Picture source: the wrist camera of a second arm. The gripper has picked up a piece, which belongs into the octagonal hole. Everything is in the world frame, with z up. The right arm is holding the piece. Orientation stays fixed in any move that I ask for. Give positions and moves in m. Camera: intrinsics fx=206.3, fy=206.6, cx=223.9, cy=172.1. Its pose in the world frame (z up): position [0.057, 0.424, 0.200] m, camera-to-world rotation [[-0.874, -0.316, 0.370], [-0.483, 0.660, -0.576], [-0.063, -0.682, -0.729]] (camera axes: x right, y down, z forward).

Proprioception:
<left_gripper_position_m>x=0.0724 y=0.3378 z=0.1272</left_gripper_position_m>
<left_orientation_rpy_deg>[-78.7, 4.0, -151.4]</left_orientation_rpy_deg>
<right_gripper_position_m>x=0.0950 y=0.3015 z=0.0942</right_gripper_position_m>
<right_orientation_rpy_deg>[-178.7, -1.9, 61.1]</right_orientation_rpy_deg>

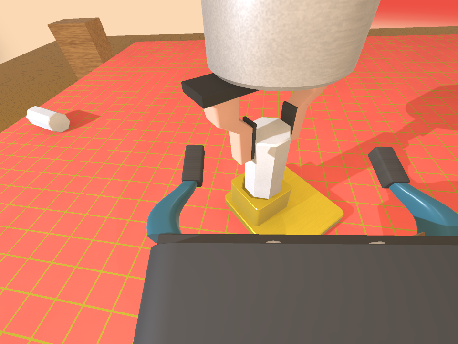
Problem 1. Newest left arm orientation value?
[-78.7, 4.0, -151.4]
